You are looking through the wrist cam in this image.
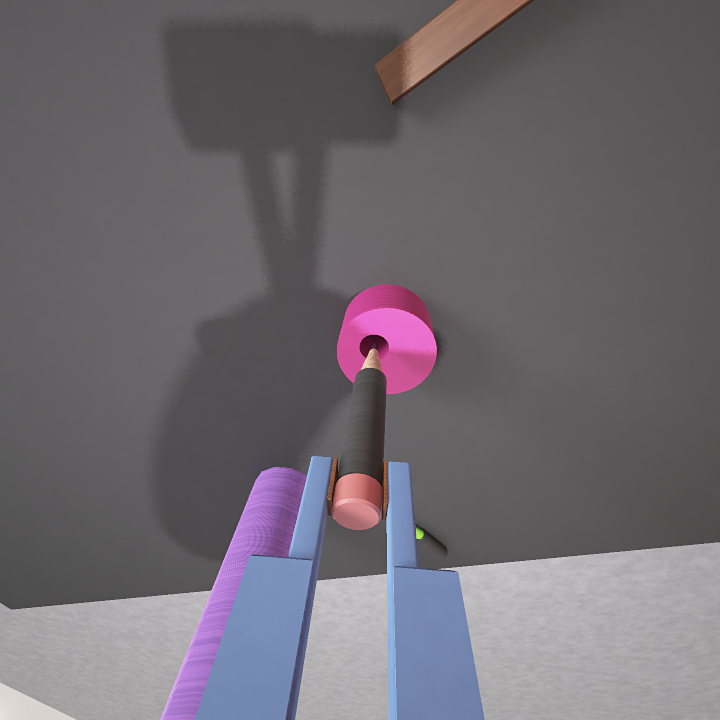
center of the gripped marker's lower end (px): (374, 344)
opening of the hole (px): (374, 347)
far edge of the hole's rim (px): (373, 360)
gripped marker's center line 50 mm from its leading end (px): (369, 388)
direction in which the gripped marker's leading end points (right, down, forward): [0.09, -0.53, 0.85]
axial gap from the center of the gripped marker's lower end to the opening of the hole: 0.0070 m
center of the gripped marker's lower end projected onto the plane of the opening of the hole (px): (375, 339)
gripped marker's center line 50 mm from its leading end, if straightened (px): (371, 387)
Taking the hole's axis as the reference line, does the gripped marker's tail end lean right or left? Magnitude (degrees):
left, 1°
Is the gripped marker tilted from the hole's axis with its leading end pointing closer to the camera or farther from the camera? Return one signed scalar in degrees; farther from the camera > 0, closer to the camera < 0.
-1
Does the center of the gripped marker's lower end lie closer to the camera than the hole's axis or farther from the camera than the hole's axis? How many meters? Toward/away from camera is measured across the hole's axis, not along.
closer, 0.0067 m
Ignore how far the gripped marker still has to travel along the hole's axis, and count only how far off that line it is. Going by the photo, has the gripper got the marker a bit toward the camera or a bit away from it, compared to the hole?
A bit toward the camera, 6.7 mm.
